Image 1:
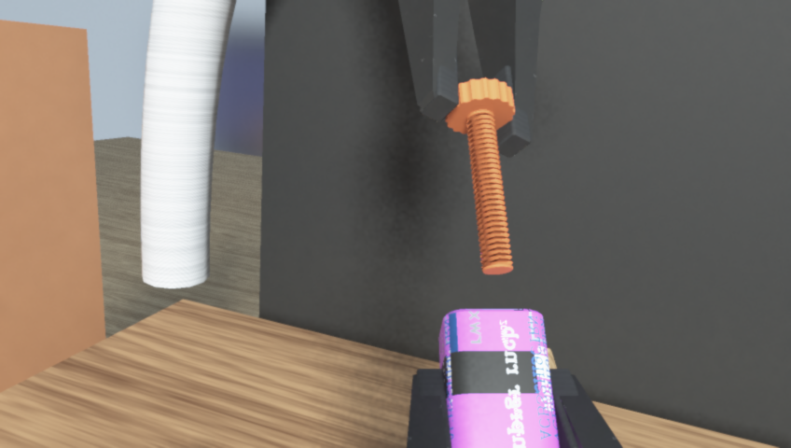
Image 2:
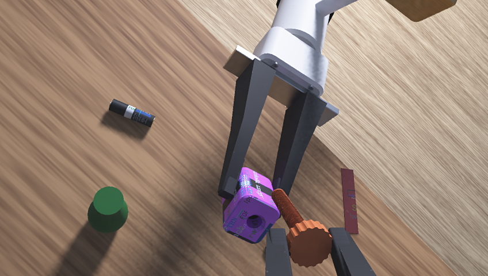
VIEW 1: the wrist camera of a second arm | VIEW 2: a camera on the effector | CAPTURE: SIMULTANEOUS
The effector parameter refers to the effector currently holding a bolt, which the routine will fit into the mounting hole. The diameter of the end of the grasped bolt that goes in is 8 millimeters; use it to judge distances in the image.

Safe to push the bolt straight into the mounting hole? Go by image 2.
Not yet. Tilt the bolt's back end 7° to the left and 3° away from the viewer, pivoting on its leading end. Shift the bolt 16.6 mm to the left and 19.3 mm away from the viewer. Then push it straight in.

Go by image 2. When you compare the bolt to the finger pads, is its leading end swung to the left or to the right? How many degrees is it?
Left, 11°
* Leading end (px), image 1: (497, 270)
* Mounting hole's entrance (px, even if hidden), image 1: (478, 326)
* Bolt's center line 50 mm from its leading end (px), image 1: (477, 99)
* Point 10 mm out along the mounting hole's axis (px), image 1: (476, 293)
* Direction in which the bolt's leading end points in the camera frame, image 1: [0.05, 0.94, -0.35]
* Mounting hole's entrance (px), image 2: (254, 223)
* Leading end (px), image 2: (277, 194)
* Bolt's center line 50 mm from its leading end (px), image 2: (311, 247)
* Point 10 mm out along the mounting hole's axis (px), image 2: (256, 234)
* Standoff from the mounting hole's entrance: 6.1 mm
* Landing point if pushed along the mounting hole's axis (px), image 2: (276, 189)
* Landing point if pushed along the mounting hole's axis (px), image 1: (499, 293)

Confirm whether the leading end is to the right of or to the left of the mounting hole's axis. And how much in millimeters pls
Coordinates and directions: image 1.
Right, 6.1 mm

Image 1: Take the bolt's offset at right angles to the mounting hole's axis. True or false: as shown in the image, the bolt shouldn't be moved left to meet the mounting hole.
False

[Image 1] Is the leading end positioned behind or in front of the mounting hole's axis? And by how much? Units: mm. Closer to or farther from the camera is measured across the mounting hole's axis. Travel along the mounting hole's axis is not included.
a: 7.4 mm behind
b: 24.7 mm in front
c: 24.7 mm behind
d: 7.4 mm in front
b
